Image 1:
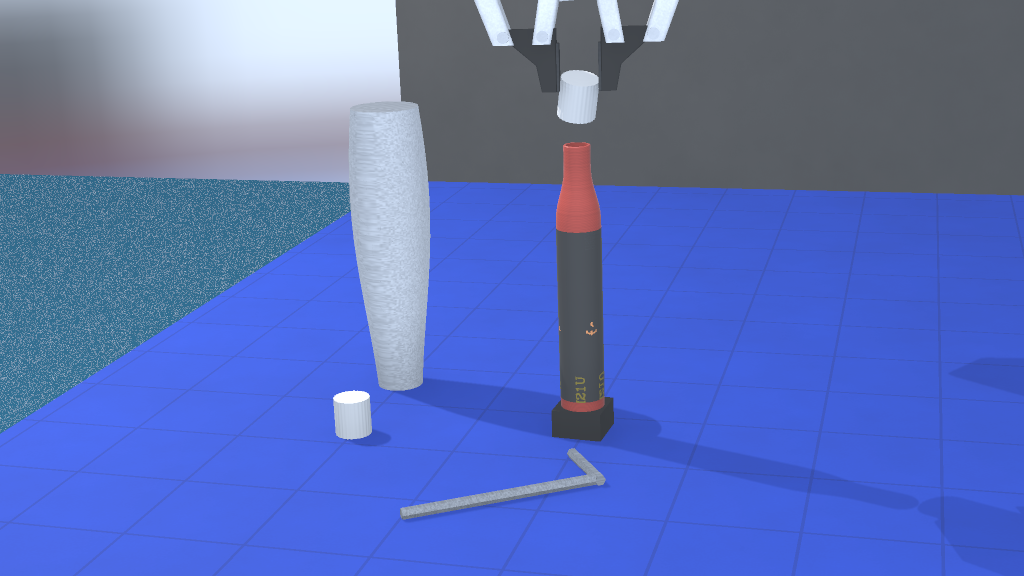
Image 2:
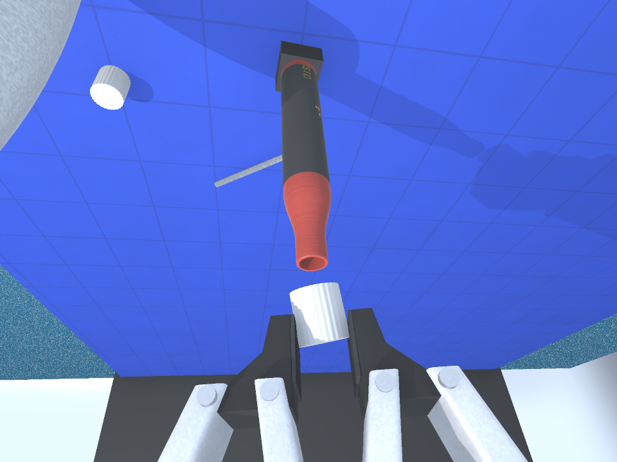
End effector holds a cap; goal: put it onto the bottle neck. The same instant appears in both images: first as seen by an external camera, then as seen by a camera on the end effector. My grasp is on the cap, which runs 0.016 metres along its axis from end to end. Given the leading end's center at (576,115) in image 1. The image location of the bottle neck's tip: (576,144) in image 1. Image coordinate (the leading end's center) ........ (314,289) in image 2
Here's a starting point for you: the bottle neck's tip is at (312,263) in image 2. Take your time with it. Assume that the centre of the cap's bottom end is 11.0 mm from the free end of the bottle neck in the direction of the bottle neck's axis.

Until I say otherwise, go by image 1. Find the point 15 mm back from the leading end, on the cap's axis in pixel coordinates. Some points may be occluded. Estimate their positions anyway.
(580,80)

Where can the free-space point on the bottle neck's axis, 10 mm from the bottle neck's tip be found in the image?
(576,119)

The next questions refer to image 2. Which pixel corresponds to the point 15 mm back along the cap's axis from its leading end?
(324,339)

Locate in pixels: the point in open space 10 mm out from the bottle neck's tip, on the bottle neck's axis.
(314,291)

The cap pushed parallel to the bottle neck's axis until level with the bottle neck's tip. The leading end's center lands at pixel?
(311,258)

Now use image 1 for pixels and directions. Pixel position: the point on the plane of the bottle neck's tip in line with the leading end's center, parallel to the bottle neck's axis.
(576,142)

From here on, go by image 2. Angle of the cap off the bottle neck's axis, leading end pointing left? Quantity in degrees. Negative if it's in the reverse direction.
7

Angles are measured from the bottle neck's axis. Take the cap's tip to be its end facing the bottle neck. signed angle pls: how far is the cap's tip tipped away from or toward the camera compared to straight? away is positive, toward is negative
-16°

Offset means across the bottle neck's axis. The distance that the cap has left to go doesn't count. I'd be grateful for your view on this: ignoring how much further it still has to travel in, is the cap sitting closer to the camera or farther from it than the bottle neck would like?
closer

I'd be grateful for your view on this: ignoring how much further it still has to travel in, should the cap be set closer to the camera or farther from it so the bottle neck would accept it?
farther

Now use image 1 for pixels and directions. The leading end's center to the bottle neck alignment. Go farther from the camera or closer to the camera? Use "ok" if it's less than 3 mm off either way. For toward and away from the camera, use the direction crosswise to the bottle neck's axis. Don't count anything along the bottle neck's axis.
Closer
